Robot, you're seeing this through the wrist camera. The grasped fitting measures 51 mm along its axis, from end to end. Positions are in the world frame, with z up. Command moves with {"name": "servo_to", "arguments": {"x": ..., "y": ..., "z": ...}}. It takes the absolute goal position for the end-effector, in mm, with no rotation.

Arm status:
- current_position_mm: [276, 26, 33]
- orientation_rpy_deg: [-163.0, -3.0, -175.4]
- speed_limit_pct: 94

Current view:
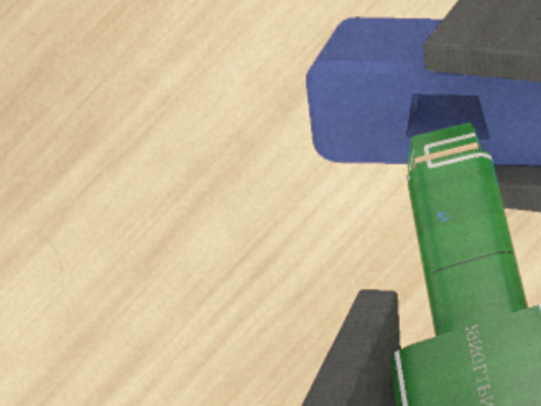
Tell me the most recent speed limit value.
94%
